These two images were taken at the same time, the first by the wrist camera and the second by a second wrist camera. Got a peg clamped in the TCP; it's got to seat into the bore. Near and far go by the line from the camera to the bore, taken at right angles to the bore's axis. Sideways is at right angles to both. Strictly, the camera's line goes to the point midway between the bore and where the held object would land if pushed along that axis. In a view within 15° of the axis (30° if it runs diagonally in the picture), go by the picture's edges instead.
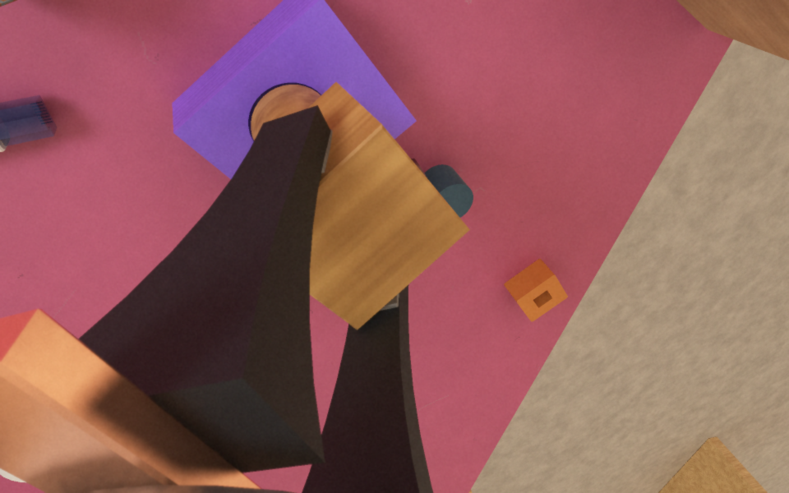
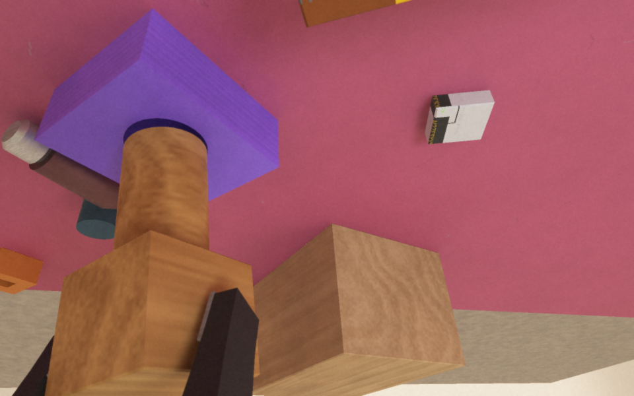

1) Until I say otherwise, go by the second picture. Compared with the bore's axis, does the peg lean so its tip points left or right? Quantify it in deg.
left, 6 deg
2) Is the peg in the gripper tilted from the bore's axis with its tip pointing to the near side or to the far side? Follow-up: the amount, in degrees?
near side, 1 deg
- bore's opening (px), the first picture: [291, 123]
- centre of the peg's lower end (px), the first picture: [292, 126]
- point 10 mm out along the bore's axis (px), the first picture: [296, 136]
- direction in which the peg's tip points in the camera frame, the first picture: [-0.37, -0.51, 0.78]
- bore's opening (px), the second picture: [166, 146]
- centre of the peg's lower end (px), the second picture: [166, 152]
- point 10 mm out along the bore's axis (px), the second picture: [162, 168]
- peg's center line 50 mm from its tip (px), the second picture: [161, 288]
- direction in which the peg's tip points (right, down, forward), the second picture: [-0.15, -0.85, 0.51]
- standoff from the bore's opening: 3 mm
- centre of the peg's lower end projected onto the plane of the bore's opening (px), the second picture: [167, 146]
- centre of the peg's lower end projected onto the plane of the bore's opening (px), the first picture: [291, 122]
